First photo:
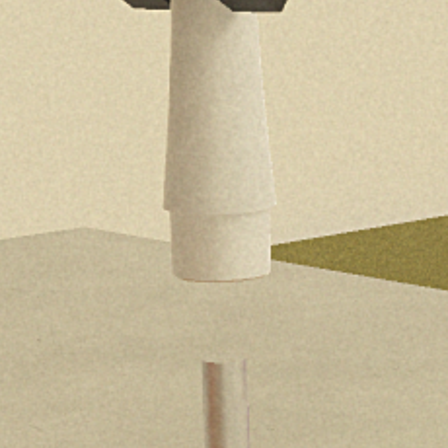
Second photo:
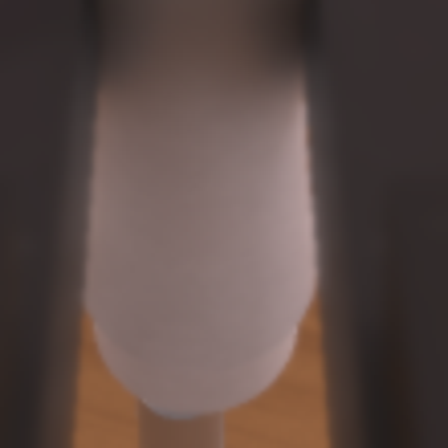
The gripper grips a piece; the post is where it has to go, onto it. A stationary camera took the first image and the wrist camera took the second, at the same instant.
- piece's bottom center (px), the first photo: (221, 273)
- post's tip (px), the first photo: (224, 357)
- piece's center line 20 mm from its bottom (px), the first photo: (216, 103)
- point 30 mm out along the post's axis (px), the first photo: (215, 103)
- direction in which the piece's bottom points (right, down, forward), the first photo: [0.02, 0.99, 0.12]
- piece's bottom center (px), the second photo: (195, 320)
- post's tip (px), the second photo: (180, 377)
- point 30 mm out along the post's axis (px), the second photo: (178, 152)
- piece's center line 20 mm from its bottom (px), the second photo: (198, 161)
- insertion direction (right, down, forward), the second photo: [0.00, 0.49, 0.87]
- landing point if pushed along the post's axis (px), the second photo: (195, 388)
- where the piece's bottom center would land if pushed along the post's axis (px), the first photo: (224, 359)
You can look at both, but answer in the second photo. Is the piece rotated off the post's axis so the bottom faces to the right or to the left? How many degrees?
0°
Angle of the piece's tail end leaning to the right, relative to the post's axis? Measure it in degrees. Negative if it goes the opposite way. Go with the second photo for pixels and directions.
0
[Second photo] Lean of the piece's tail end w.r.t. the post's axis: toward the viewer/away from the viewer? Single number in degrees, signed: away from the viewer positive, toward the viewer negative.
0
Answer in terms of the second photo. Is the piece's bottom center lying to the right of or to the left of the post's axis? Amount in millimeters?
right, 0.9 mm
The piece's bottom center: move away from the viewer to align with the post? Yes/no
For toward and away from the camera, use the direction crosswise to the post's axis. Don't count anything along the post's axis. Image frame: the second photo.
yes
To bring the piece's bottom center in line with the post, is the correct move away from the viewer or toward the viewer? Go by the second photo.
away
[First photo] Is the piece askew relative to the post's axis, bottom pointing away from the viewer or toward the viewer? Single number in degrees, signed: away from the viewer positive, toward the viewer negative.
0
